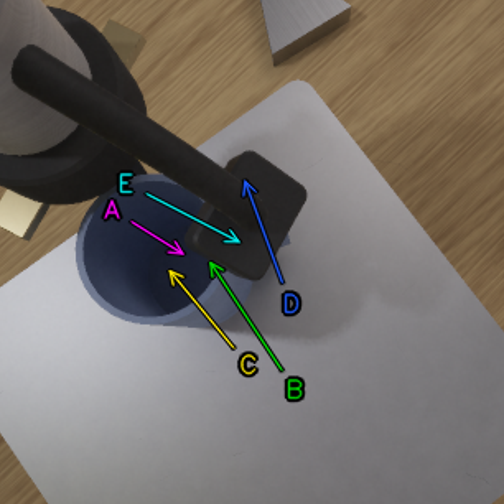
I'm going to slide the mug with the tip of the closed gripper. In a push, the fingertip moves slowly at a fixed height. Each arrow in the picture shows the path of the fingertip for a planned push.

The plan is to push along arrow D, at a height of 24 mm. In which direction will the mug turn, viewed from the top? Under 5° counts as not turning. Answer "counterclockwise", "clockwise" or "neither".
counterclockwise
